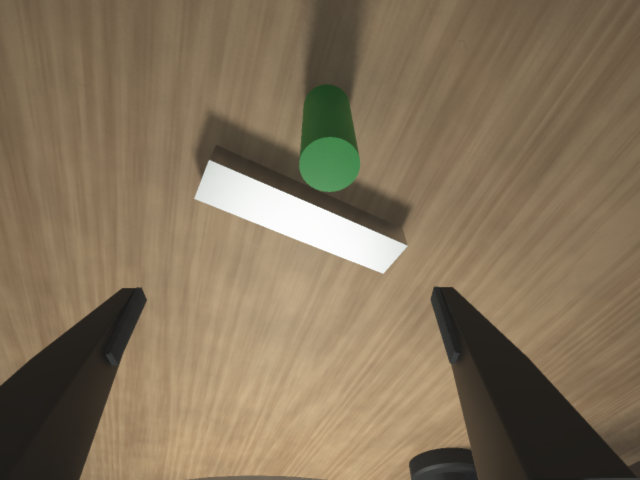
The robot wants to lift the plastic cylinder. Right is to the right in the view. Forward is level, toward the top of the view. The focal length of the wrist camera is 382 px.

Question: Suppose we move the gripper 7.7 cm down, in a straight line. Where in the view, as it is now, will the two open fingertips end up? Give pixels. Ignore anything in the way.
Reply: (198, 179) and (396, 178)

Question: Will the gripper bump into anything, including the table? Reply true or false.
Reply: false
